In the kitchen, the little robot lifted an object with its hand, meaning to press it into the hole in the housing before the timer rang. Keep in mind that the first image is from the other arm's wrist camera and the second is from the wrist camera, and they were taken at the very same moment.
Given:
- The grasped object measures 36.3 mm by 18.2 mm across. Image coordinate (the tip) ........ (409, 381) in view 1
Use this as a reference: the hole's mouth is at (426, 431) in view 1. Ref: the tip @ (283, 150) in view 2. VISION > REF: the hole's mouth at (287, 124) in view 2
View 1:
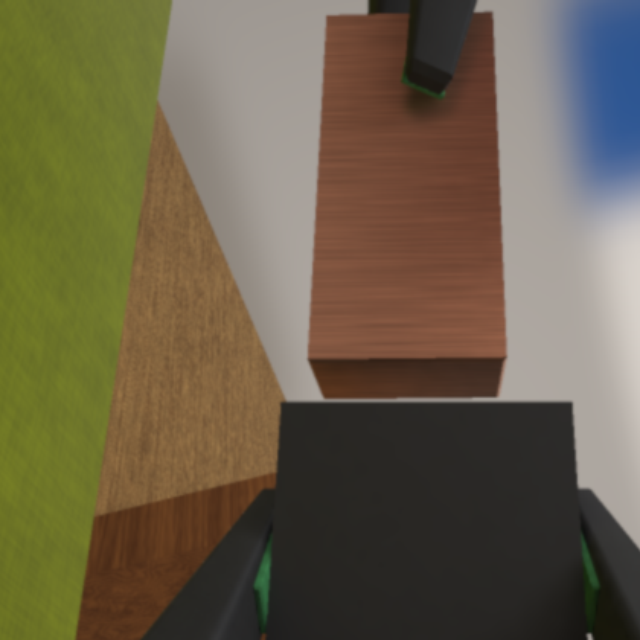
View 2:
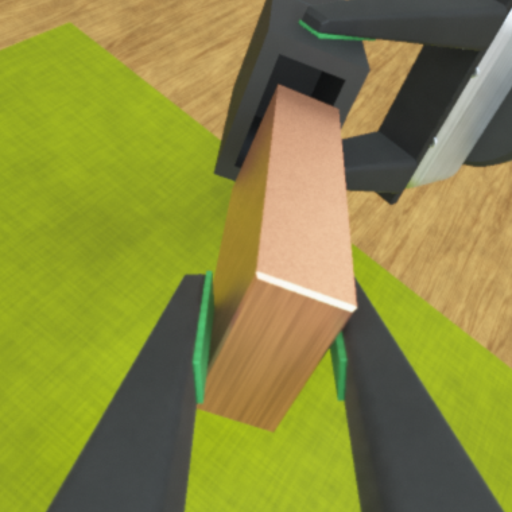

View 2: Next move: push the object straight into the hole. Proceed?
No. Shift the object 1.0 mm right and 3.2 mm to the near side. Then push it straight in.
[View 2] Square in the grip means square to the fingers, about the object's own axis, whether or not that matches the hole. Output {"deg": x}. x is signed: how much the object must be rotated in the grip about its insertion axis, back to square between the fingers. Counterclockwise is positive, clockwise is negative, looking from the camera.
{"deg": 23.0}
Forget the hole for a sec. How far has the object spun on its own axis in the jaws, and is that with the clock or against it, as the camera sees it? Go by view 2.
23.0 degrees with the clock
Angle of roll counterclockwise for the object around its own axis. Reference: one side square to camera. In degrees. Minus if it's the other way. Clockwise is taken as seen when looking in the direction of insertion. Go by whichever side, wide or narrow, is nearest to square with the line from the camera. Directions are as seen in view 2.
-18.8
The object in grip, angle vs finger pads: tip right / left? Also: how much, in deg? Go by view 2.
right, 3.9°
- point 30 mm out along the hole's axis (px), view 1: (426, 291)
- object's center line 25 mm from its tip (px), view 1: (409, 269)
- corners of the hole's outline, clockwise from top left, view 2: (279, 53), (345, 79), (294, 187), (234, 166)
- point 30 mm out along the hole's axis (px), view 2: (285, 174)
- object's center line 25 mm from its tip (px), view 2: (279, 194)
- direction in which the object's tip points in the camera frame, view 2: [0.05, -0.56, 0.83]
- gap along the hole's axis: 10.2 mm
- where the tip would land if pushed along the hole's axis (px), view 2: (283, 134)
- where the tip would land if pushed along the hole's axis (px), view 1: (408, 431)
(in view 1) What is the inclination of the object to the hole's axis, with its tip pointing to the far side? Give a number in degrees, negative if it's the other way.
-0.9
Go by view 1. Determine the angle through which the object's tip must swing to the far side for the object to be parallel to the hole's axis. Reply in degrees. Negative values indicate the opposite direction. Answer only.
0.9
